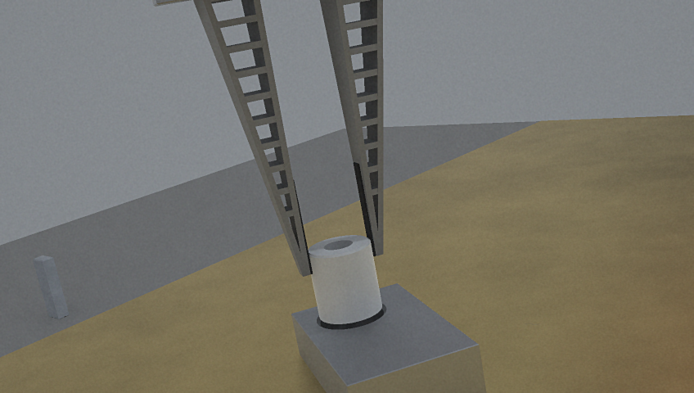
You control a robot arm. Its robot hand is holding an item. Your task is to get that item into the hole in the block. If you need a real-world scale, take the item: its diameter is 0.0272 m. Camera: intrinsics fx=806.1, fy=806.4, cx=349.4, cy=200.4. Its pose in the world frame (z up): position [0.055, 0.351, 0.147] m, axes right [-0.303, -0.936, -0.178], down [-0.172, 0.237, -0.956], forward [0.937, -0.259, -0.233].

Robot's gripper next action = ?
It's lined up and straight, so guide it straight in.

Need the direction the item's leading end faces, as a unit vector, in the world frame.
[0.00, 0.00, -1.00]

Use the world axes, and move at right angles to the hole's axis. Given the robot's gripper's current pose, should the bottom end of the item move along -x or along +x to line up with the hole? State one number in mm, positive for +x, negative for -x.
0.0

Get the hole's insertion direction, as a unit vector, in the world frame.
[0.00, 0.00, -1.00]

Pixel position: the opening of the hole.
(351, 314)

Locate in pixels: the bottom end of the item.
(350, 310)

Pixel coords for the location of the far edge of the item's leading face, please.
(348, 299)

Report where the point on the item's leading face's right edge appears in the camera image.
(382, 304)

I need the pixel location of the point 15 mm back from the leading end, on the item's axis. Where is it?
(344, 277)

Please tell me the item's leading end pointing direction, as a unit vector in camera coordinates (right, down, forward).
[0.18, 0.96, 0.23]

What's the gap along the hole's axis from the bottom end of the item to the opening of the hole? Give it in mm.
1.7 mm

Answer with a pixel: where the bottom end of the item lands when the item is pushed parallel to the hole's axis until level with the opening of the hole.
(351, 314)
